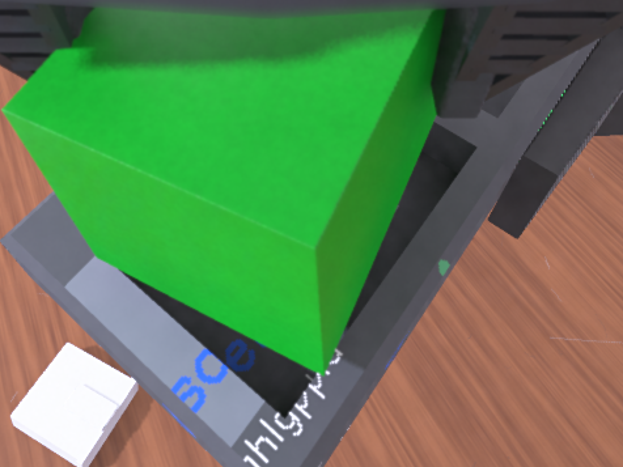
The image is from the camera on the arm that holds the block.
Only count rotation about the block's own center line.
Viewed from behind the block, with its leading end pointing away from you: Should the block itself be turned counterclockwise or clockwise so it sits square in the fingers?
Counterclockwise
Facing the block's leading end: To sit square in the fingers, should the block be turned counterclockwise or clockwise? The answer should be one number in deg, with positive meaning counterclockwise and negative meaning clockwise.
-27.0
